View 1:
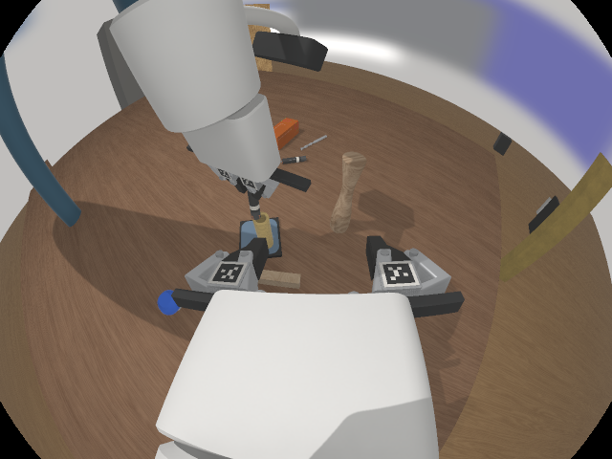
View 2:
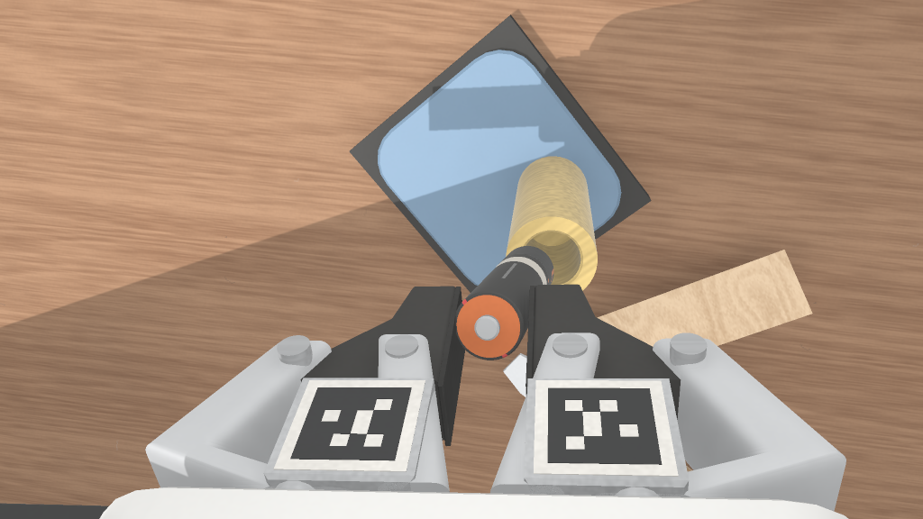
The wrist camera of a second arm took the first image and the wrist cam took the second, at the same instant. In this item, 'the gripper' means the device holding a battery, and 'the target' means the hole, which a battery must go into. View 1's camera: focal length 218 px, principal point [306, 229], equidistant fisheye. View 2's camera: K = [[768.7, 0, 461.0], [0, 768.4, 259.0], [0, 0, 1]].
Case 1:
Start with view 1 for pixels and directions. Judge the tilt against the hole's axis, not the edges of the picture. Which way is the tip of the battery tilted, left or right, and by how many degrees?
Left, 4.1 degrees
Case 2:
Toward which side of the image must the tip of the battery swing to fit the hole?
Right
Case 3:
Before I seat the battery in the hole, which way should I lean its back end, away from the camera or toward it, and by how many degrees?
Toward the camera, by 11.6 degrees.
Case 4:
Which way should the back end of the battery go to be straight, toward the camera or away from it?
Toward the camera, by 11.6°.
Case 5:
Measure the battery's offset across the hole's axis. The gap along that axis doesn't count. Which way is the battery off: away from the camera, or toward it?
away
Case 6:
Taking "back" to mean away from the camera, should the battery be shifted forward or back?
forward
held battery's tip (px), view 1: [256, 217]
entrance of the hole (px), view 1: [260, 218]
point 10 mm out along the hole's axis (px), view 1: [259, 212]
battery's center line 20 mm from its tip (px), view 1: [253, 202]
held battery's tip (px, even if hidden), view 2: [528, 271]
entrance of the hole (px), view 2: [551, 260]
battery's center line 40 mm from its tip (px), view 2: [492, 319]
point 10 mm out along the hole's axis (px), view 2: [551, 278]
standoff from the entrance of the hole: 1.4 mm
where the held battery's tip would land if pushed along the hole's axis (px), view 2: [528, 268]
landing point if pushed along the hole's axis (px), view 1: [256, 217]
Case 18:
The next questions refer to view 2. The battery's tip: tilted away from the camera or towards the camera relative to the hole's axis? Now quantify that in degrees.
away, 10.7°
